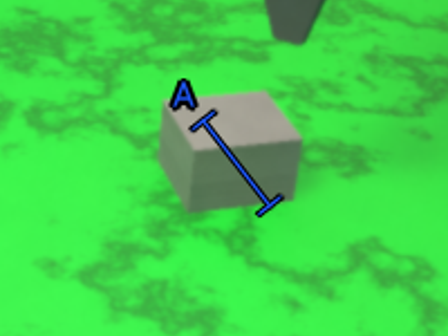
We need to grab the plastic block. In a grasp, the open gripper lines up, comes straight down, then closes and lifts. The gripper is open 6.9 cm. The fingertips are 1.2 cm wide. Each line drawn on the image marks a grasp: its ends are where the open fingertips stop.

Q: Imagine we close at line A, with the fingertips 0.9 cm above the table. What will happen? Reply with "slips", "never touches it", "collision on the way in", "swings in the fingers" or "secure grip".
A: secure grip
